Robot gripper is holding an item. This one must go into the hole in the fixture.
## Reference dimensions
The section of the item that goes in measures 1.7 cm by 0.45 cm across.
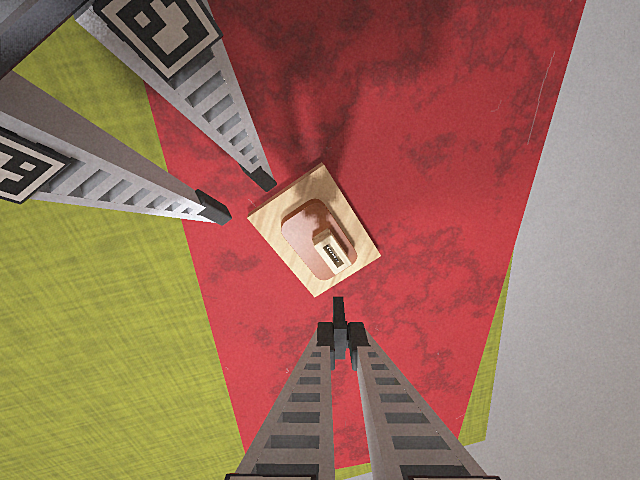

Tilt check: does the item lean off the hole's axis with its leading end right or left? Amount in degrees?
10 deg right
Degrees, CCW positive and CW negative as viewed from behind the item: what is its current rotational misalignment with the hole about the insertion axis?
-32°
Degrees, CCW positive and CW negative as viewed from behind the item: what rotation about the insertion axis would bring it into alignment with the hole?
32°
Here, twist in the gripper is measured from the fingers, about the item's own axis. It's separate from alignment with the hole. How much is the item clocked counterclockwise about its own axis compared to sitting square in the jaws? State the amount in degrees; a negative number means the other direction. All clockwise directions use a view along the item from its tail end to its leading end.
0
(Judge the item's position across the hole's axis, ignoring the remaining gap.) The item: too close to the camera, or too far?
Too far
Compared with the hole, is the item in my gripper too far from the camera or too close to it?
It's too far from the camera.
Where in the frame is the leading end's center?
(337, 309)
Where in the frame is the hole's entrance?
(333, 255)
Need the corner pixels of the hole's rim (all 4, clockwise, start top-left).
(322, 247), (329, 243), (344, 263), (337, 268)
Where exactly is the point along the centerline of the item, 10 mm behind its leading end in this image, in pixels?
(338, 326)
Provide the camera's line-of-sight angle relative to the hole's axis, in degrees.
30
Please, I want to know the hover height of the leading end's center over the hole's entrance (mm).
44.1
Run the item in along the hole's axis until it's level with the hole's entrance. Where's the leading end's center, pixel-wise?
(323, 263)
